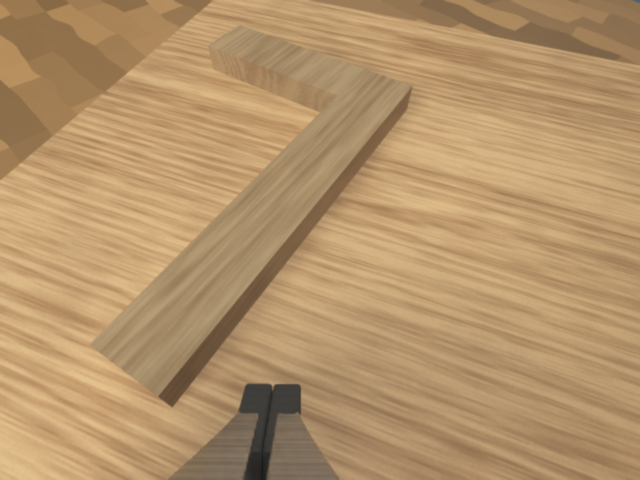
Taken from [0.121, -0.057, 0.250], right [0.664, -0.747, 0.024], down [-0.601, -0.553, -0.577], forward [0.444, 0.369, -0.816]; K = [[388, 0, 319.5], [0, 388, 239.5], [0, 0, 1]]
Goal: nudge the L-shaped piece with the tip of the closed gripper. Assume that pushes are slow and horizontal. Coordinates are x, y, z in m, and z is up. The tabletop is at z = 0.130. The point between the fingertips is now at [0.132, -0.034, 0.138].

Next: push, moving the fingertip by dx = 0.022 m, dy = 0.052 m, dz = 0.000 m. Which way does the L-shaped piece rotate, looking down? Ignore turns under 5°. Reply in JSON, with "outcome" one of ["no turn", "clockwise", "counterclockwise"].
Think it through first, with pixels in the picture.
The push goes from [273, 406] to [213, 248].
In the picture, it goes mostly up.
The center of mass is at [290, 145].
The push's line passes left of the center of mass.
Pushing up, left of the center of mass, turns it clockwise.
Answer: {"outcome": "clockwise"}

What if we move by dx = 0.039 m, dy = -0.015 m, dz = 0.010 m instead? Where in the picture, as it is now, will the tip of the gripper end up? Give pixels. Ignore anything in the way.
[408, 325]

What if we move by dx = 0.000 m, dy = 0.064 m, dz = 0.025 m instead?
[104, 222]

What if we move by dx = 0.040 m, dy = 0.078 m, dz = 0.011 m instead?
[201, 163]

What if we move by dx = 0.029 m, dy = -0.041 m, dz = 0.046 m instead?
[548, 378]
